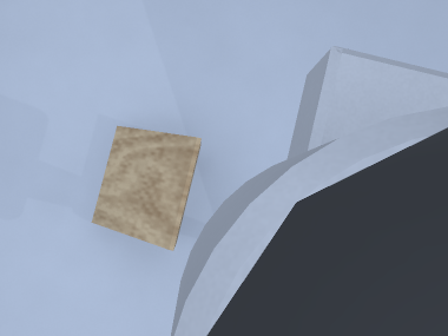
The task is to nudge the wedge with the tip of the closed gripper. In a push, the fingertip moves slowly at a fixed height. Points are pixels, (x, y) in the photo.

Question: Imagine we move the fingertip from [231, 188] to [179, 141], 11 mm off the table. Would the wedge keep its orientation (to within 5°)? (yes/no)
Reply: no
